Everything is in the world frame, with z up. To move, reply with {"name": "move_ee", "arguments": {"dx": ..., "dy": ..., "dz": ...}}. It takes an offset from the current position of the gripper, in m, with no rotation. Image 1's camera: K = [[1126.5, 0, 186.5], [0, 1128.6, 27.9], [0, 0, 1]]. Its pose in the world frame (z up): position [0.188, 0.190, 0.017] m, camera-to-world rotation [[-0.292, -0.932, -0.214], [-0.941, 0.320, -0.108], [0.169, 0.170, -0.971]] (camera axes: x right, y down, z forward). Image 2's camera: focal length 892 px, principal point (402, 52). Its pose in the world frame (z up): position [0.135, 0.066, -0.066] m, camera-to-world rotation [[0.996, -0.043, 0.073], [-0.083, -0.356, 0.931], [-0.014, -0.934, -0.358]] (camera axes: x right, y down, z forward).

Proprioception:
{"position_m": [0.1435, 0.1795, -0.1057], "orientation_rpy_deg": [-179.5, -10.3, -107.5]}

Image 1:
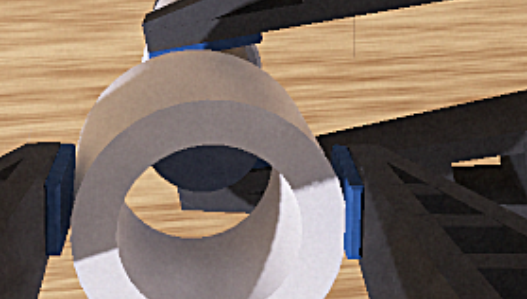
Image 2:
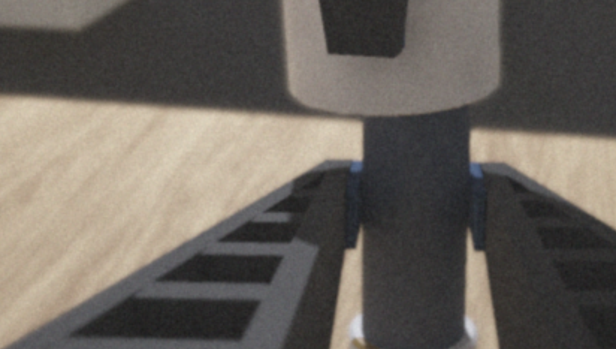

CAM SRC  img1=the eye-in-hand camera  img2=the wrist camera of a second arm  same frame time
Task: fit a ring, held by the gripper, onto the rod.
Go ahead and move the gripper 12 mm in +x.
{"name": "move_ee", "arguments": {"dx": 0.0120, "dy": 0.0000, "dz": 0.0000}}
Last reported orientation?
[-179.5, -10.3, -107.5]
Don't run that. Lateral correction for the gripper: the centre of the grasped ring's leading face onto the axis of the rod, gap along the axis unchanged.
{"name": "move_ee", "arguments": {"dx": 0.0030, "dy": -0.0020, "dz": 0.0002}}
